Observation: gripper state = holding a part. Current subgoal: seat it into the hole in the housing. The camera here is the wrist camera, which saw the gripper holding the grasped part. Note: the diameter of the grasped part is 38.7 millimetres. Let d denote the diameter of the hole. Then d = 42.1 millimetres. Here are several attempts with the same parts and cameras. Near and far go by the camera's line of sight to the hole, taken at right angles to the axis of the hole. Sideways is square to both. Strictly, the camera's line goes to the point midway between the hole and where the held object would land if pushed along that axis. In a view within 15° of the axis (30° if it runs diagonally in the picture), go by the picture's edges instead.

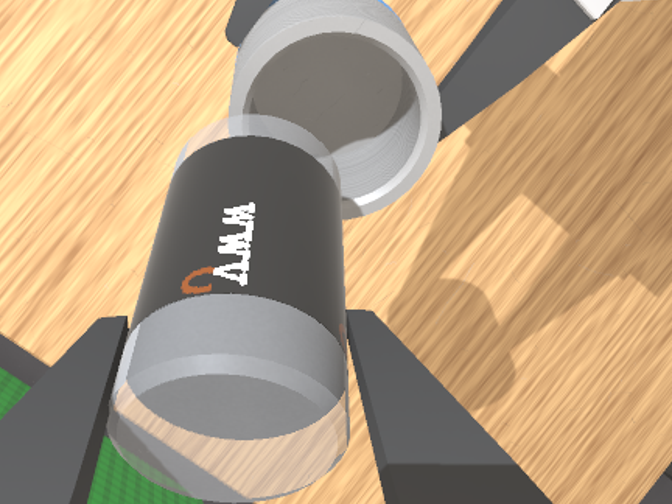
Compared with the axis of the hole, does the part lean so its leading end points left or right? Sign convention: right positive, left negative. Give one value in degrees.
4

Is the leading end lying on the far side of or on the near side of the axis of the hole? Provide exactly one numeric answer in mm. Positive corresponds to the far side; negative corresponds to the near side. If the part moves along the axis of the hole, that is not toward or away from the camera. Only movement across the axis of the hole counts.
8
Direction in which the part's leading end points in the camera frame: [-0.01, -0.67, 0.74]

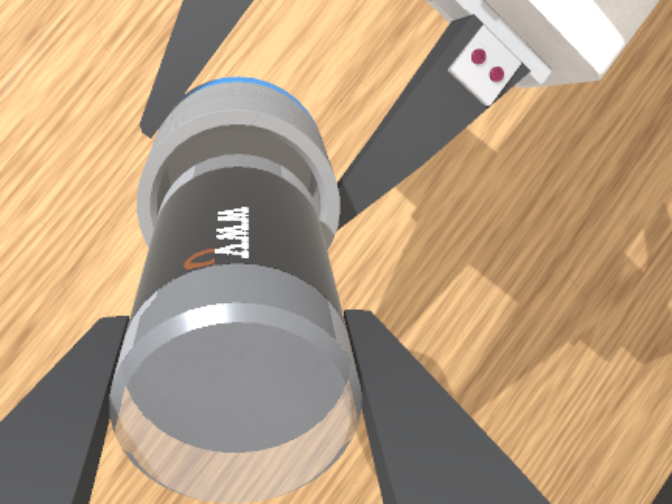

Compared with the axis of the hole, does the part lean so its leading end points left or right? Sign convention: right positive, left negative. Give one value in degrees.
0

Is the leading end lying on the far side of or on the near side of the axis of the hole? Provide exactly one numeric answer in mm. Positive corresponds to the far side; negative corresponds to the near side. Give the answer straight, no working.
0
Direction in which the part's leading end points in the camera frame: [-0.11, -0.47, 0.88]

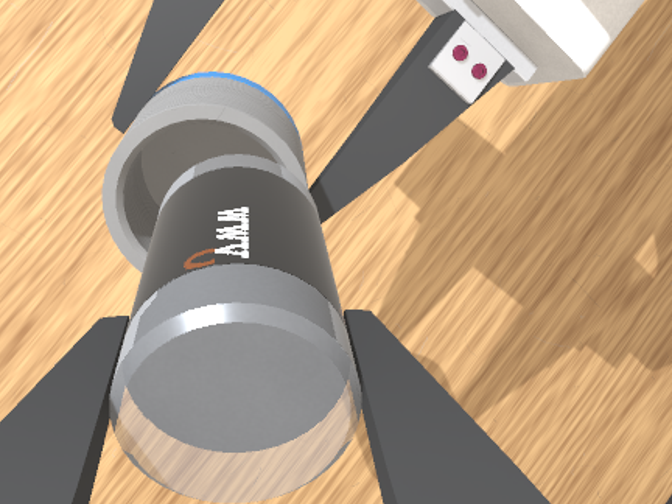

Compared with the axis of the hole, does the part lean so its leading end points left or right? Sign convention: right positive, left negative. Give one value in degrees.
-2

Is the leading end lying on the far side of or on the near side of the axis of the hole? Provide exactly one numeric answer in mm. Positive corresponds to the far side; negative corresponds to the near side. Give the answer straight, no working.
0
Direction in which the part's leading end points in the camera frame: [-0.11, -0.47, 0.88]

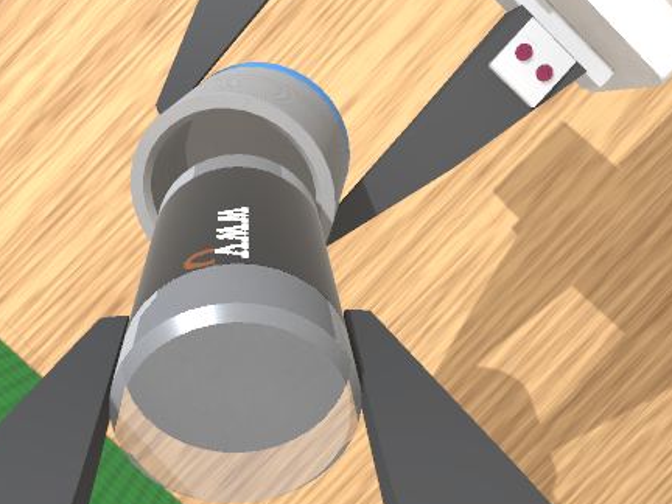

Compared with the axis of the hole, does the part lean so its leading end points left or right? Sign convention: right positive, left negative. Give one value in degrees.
-13

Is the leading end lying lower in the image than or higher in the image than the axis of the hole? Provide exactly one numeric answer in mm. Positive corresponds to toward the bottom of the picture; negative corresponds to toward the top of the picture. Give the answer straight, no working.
5
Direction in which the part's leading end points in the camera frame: [-0.11, -0.47, 0.88]

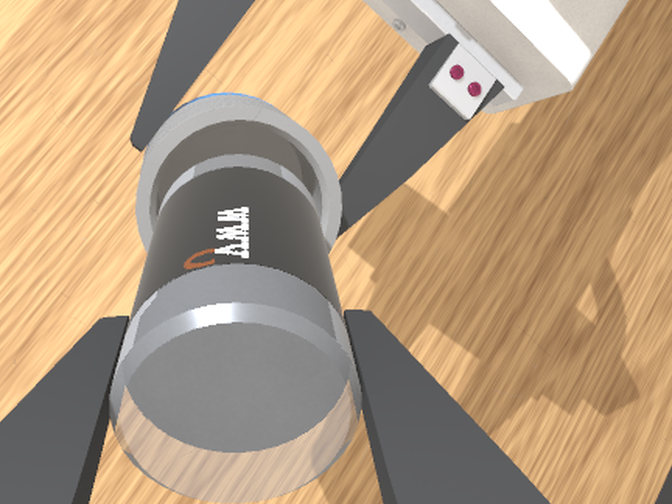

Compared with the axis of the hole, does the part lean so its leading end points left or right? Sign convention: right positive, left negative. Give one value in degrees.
8

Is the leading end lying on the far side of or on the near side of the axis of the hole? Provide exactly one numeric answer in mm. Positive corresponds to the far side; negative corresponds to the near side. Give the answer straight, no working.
2
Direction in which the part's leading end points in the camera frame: [-0.11, -0.47, 0.88]

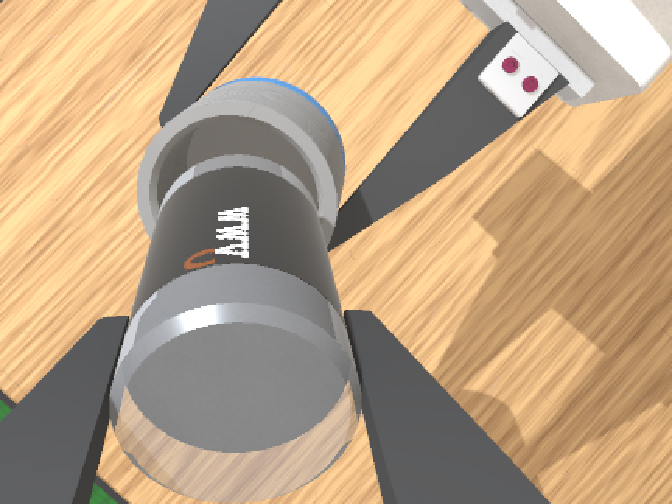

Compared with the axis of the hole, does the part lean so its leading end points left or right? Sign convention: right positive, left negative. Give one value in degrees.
-11

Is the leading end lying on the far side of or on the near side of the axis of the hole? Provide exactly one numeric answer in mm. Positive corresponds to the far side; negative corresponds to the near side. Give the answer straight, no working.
1
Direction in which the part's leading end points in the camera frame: [-0.11, -0.47, 0.88]

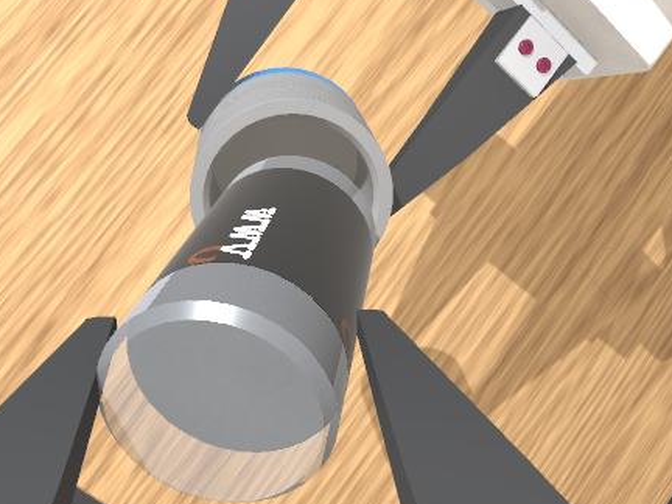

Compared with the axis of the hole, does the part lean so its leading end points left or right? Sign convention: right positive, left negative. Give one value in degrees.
14

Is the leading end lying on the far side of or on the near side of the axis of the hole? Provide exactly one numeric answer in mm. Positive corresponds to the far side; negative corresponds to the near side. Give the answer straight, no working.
3
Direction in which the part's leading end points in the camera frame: [0.14, -0.46, 0.88]

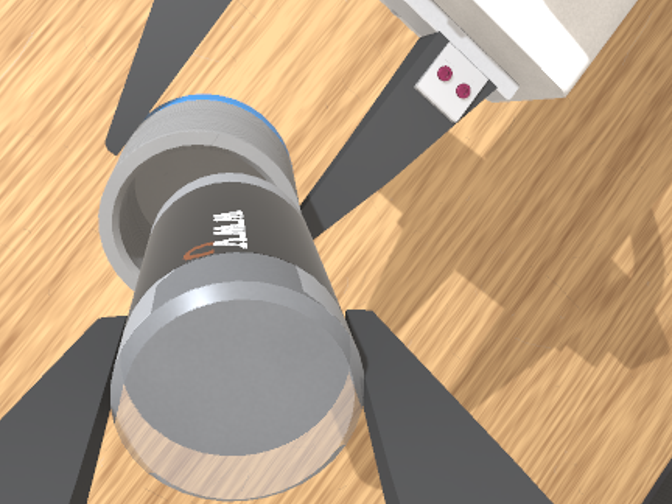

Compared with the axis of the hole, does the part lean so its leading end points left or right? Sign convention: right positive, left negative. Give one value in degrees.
-2
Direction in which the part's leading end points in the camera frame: [-0.15, -0.37, 0.92]
